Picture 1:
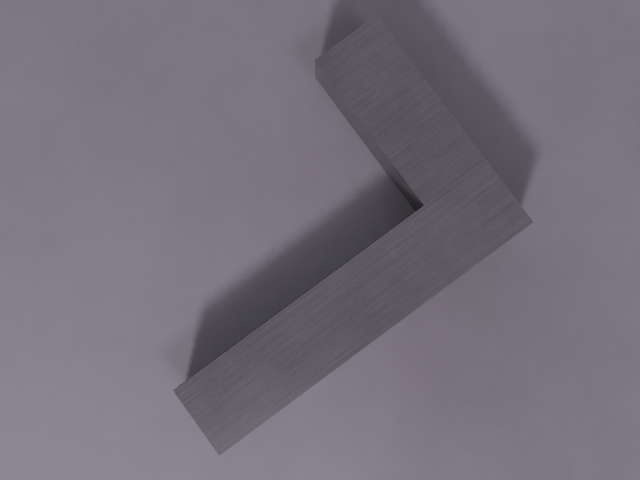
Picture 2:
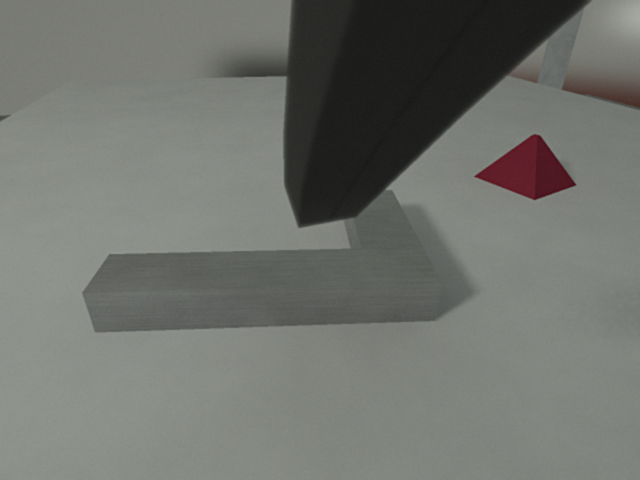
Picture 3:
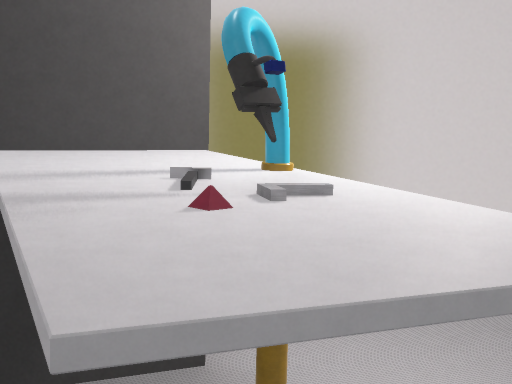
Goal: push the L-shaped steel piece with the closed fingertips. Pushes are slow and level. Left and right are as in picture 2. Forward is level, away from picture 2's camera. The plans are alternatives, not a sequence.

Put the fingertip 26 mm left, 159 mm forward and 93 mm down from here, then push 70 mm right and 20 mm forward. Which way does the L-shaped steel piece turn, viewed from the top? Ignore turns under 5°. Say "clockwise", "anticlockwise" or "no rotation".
clockwise

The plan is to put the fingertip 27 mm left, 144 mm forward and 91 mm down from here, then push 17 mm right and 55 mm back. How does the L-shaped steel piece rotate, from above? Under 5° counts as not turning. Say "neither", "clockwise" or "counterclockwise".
counterclockwise

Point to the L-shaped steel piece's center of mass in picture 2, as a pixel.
[309, 266]
